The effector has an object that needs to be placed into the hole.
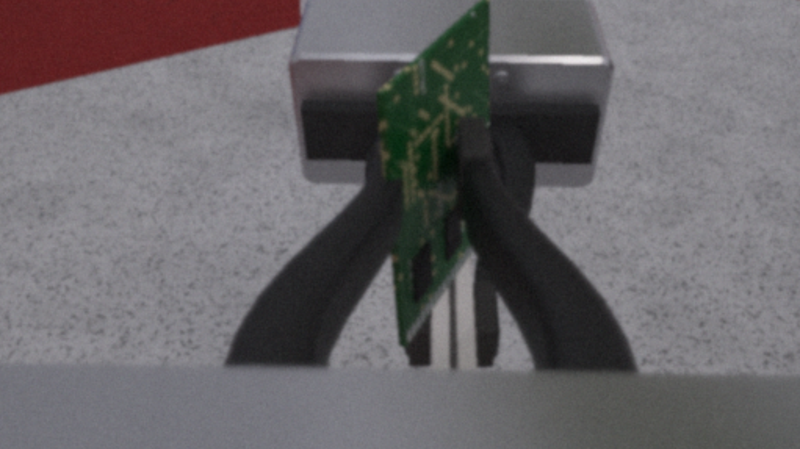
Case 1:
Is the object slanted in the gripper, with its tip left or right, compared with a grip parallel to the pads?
right

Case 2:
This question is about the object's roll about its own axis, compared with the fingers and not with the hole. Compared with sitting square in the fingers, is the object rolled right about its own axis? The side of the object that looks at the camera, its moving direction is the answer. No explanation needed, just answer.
no

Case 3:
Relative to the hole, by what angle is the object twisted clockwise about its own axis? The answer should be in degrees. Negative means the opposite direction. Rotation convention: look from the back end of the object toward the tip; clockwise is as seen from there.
29

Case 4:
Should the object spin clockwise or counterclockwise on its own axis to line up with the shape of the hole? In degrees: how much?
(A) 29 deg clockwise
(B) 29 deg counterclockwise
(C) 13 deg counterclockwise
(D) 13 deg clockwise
B

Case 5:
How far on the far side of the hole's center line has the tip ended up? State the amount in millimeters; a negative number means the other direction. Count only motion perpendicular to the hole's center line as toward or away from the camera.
-4

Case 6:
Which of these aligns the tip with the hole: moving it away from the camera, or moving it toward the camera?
away

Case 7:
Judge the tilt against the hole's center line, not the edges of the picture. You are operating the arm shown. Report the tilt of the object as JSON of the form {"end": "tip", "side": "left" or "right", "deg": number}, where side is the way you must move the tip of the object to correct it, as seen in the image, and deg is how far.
{"end": "tip", "side": "left", "deg": 2}

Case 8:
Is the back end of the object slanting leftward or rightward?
It slants leftward.

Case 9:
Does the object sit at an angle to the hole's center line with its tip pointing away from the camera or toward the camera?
away

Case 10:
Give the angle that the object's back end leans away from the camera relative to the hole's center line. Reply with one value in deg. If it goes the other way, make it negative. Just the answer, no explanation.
-4

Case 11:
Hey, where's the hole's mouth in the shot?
(453, 317)

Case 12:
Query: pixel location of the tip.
(447, 283)

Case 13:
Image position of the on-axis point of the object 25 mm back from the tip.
(444, 204)

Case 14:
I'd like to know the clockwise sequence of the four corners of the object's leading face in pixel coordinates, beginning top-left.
(482, 229), (487, 231), (405, 348), (399, 345)

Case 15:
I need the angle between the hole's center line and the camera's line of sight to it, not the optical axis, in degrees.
45

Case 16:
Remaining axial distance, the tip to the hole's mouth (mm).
15 mm

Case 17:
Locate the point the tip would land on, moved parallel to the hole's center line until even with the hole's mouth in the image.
(445, 328)

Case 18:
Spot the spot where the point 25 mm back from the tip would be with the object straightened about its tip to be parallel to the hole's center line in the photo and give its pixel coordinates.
(449, 198)
